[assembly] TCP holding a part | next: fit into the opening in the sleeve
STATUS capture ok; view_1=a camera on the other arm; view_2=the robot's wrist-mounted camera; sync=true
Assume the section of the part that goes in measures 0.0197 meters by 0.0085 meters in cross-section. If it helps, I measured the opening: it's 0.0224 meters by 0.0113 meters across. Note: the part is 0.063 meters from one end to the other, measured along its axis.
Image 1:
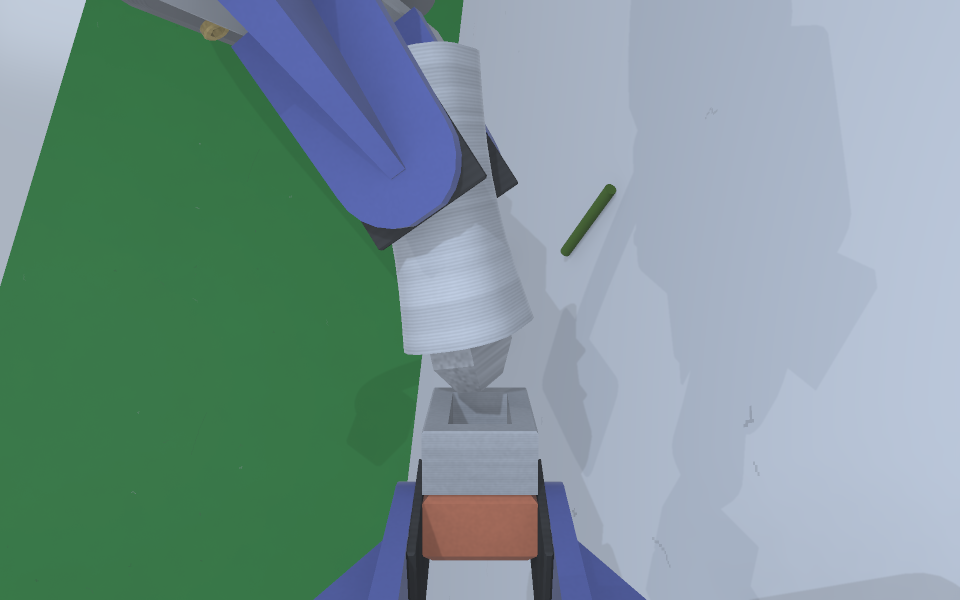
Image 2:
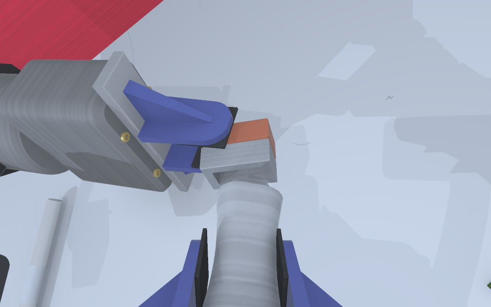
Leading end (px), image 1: x=481, y=383
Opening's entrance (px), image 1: x=479, y=406
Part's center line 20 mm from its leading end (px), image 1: x=459, y=285
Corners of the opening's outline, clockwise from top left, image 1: x=452, y=391, x=507, y=391, x=511, y=423, x=448, y=423
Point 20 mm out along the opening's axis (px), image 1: x=479, y=303
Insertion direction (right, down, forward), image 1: [0.00, 0.99, 0.12]
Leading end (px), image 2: x=250, y=181
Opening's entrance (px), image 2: x=239, y=176
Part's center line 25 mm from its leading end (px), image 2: x=247, y=230
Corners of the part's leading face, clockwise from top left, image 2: x=238, y=176, x=264, y=180, x=261, y=187, x=237, y=183
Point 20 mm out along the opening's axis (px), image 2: x=239, y=217
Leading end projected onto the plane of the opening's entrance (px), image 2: x=250, y=175
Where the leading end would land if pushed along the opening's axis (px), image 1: x=481, y=399

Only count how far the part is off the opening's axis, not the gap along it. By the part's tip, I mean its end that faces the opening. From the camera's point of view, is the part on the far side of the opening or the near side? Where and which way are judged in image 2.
The near side

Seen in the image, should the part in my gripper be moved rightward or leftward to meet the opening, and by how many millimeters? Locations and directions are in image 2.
Leftward, 4.8 mm

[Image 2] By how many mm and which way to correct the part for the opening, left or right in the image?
4.8 mm left

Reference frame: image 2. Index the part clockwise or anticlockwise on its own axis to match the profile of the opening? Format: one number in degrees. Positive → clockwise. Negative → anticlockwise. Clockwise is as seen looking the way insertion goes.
-24

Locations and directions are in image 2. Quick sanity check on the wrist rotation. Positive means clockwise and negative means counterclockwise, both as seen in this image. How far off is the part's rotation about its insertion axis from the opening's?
24°

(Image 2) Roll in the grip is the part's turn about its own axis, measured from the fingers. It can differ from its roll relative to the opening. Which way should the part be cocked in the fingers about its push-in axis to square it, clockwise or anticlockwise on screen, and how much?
anticlockwise, 10°

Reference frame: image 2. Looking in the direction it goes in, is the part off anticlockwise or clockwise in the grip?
clockwise

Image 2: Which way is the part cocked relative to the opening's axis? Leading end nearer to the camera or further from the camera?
Further

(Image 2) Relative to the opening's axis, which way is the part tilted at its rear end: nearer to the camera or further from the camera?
Nearer

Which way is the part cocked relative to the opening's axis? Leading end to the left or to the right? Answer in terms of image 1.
Right
